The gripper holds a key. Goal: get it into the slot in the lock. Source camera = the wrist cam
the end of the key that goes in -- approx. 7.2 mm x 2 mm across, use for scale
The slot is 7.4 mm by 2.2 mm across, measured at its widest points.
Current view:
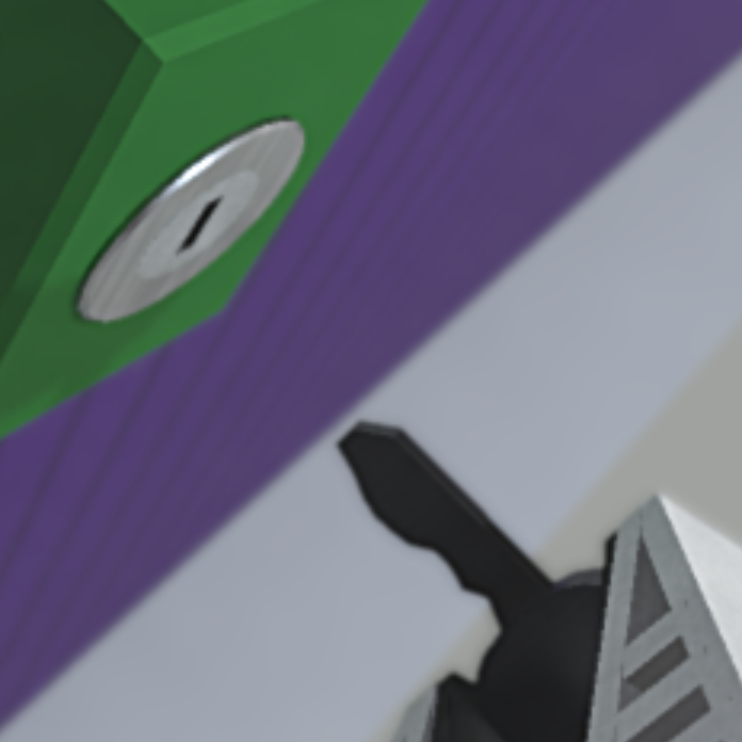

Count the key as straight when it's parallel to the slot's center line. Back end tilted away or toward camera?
away
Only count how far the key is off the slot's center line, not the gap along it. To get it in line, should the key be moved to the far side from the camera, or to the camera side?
To the far side from the camera, 2.4 mm.
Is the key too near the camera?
Yes
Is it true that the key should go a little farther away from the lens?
Yes
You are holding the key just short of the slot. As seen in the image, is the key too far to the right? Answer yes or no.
No
